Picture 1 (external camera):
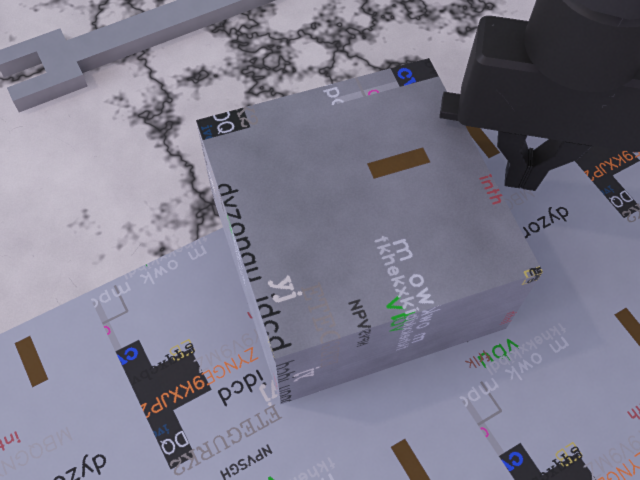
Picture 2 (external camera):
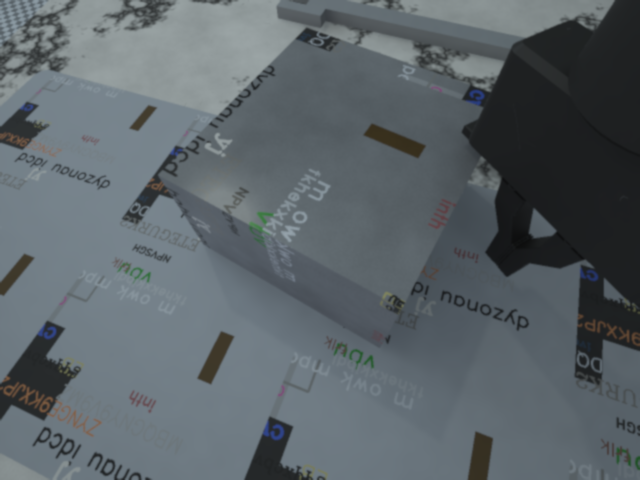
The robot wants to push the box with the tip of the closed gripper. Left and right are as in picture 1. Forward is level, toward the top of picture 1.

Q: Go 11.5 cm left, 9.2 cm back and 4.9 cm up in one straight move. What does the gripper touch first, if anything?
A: The box
